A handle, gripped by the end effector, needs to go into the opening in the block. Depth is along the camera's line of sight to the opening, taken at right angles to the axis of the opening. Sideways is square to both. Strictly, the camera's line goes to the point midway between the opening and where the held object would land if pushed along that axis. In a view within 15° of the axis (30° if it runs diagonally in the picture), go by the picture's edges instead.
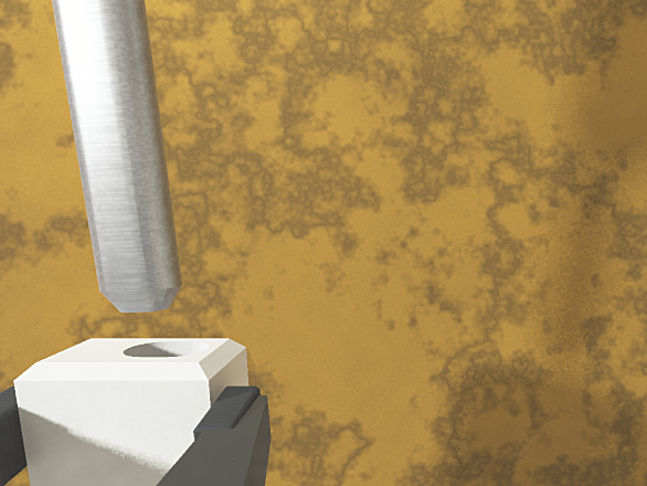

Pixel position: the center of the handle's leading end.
(145, 309)

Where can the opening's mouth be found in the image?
(166, 348)

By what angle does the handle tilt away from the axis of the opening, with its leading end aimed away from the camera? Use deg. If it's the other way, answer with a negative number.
-1

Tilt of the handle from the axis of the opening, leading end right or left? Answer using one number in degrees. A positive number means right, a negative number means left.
2

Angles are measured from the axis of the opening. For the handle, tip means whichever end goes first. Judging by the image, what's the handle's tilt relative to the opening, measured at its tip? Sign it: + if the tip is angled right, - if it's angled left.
2°

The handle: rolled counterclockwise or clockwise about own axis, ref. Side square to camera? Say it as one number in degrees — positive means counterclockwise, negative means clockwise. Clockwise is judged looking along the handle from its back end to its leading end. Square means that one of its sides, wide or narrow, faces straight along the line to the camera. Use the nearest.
-30

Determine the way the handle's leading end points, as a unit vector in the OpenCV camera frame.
[0.04, 0.98, 0.20]

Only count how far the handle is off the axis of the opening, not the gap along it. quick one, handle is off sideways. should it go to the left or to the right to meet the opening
to the right

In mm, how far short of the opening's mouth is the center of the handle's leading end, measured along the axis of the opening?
8.2 mm

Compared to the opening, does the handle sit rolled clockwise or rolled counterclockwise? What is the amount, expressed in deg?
3° clockwise

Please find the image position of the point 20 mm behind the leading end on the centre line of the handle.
(128, 195)

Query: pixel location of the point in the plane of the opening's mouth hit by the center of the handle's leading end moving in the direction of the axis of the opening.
(149, 352)

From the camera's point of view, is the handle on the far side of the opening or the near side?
The near side
